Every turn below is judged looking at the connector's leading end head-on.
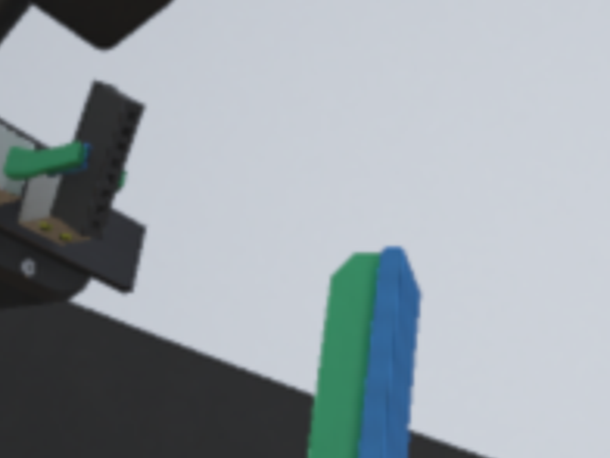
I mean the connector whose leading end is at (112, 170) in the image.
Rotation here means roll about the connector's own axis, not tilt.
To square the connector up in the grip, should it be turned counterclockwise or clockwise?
Clockwise
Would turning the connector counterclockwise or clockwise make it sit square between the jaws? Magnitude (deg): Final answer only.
14° clockwise
